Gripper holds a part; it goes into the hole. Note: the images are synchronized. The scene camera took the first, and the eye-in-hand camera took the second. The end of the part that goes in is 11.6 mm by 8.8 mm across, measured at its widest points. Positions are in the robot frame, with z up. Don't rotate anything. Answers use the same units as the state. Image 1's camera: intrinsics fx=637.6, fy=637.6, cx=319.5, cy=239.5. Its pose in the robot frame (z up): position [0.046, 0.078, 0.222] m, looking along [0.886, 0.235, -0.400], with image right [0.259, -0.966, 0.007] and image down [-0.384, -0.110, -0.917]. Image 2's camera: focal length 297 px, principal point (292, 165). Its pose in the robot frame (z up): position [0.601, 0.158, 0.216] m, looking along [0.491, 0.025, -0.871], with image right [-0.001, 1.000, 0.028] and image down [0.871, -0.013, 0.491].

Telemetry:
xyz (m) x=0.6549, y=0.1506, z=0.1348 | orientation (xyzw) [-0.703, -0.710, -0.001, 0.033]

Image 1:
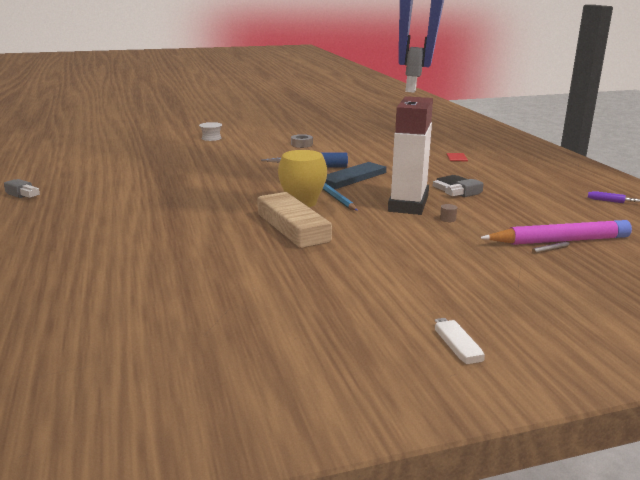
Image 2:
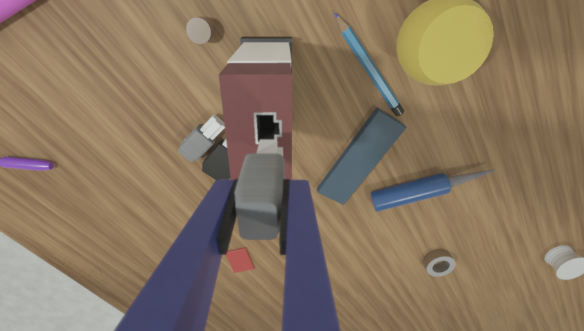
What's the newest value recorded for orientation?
[-0.703, -0.710, -0.001, 0.033]
